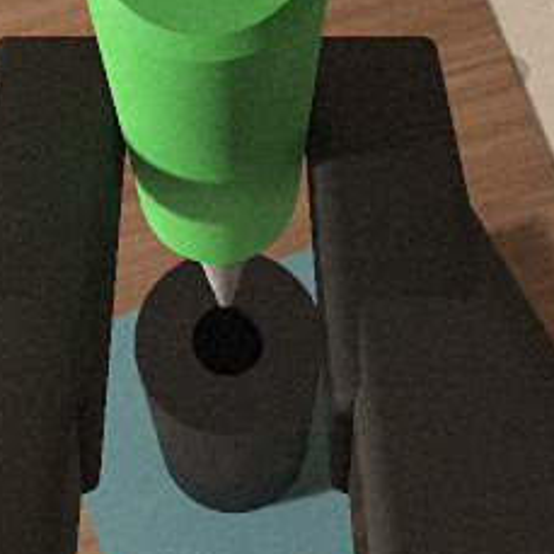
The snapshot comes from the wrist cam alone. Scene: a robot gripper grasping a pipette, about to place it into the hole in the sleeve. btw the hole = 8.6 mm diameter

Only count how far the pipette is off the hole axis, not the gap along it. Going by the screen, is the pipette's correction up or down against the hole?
The correction is down on the screen.
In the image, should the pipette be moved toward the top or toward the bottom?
Bottom
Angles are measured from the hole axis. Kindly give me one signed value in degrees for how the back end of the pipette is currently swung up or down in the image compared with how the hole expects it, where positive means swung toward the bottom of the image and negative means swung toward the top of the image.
+6°
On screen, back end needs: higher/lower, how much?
Higher, 6°
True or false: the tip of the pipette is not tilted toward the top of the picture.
False
